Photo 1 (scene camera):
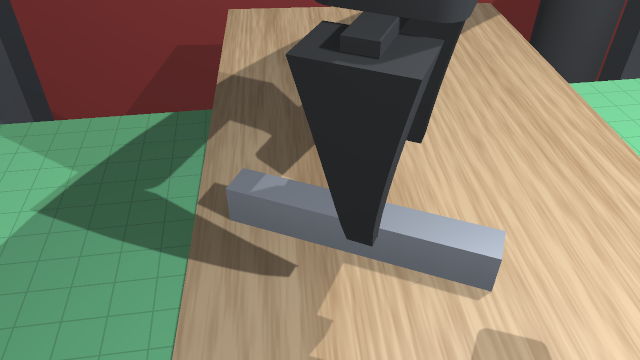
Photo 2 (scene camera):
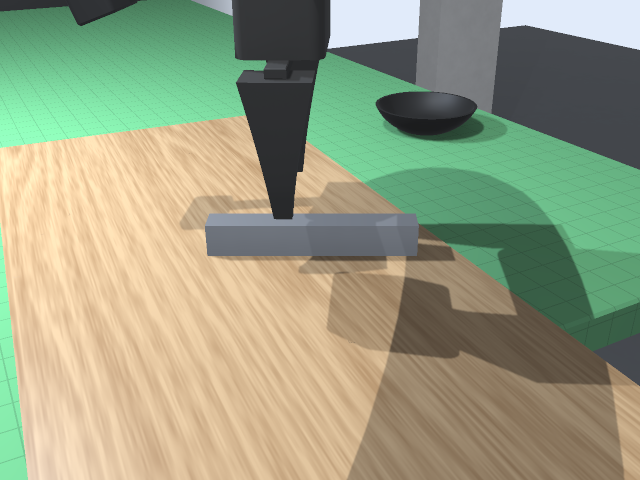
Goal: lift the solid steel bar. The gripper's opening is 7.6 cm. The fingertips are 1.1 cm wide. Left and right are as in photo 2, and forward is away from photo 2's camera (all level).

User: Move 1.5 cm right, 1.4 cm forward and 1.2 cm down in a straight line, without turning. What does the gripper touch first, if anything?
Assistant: Nothing
